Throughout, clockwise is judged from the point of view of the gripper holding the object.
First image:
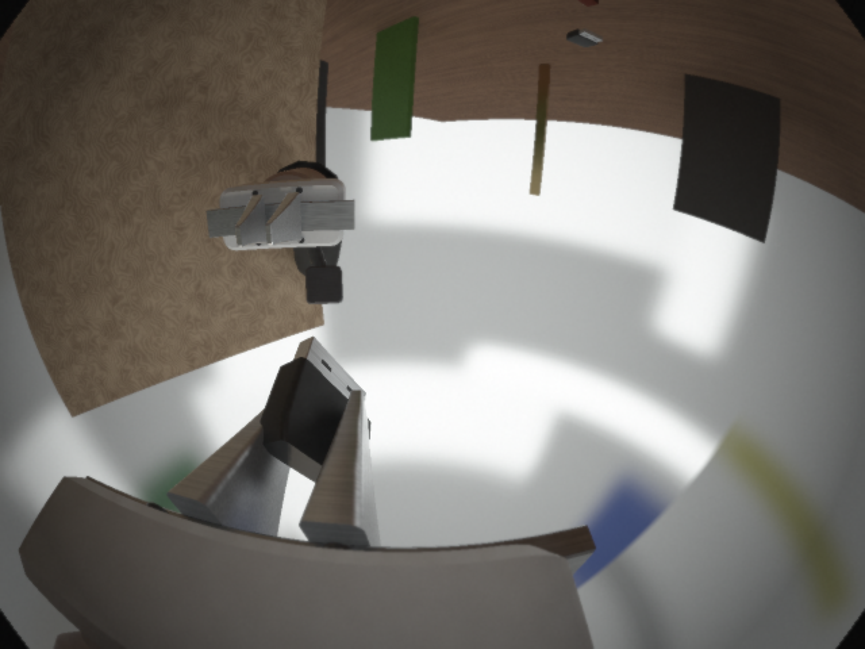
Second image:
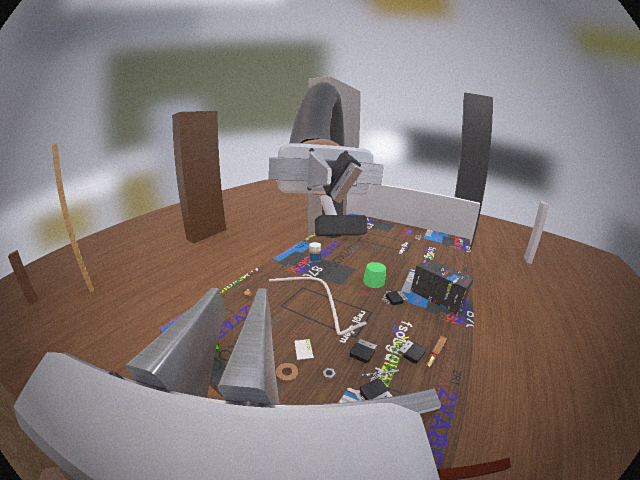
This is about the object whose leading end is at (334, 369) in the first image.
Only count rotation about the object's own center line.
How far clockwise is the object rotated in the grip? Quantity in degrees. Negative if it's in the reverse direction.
-25.9
